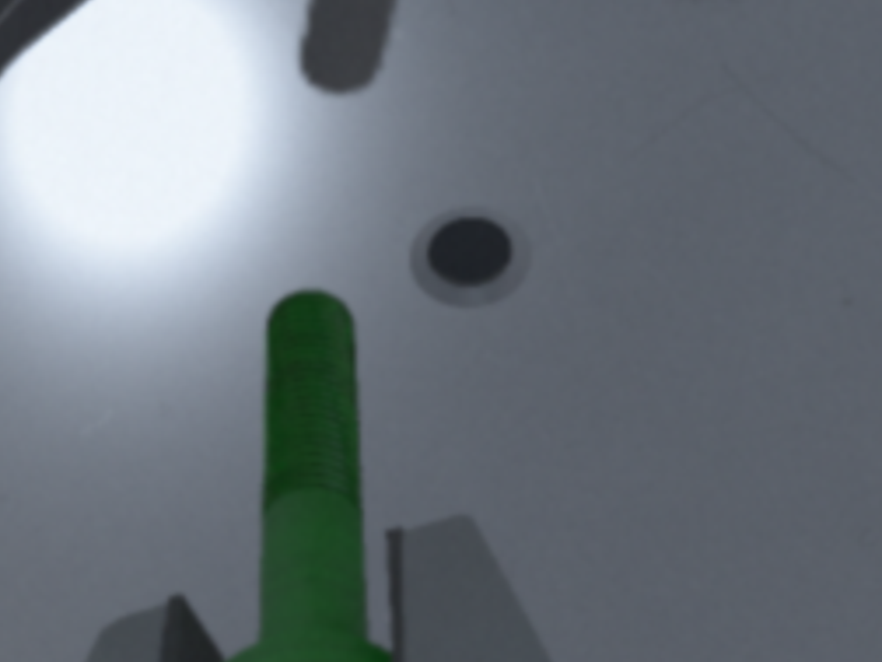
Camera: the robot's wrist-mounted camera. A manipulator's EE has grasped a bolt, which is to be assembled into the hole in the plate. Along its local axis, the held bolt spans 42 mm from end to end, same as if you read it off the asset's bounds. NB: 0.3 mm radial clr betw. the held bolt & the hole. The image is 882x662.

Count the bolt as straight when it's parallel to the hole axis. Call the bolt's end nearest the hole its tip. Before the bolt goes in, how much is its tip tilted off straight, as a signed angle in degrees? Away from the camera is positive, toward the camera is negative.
+4°
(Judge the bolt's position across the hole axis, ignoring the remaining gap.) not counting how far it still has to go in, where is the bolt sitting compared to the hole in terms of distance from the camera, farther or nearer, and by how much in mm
nearer, 7.8 mm
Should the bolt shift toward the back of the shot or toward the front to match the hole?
Toward the back
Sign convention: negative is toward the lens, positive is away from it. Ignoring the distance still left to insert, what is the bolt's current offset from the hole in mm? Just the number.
-7.8
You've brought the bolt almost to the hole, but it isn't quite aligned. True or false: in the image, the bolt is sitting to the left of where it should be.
True
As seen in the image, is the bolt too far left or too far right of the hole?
Too far left
